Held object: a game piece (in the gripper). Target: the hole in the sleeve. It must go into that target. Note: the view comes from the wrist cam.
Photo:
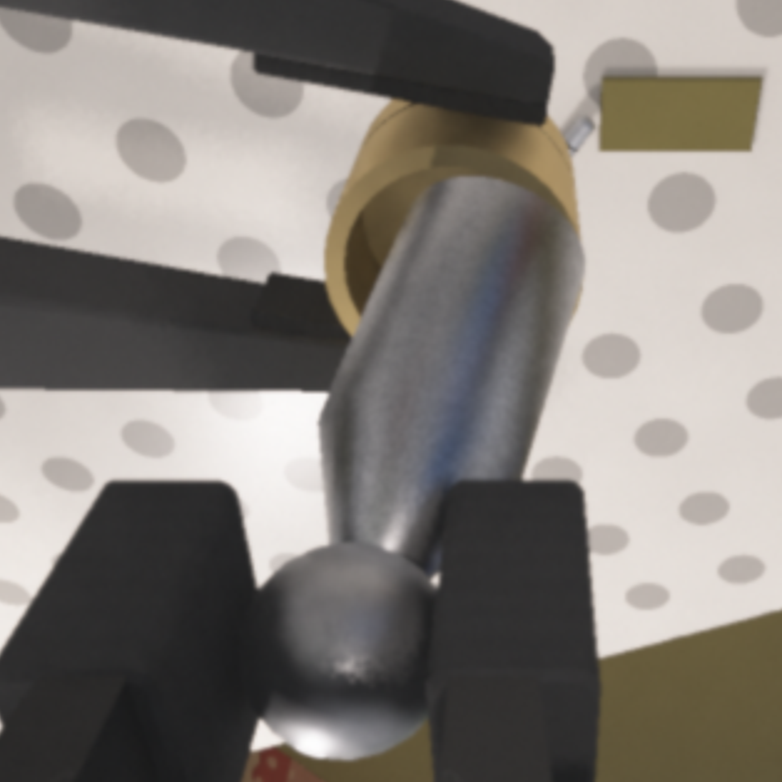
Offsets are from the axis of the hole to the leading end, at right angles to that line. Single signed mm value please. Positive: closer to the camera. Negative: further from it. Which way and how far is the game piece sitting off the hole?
5.3
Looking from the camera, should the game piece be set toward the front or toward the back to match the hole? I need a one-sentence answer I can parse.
It should be set toward the back.
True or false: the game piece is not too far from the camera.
True
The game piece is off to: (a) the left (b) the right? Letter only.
b
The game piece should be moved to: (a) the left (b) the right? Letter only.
a
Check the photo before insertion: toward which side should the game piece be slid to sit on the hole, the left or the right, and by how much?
The left, 3.8 mm
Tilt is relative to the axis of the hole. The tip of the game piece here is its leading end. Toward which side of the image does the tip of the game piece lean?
Right
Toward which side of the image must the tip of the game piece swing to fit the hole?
Left
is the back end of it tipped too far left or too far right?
left
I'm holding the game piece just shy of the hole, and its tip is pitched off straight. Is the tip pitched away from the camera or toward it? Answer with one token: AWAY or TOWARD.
TOWARD
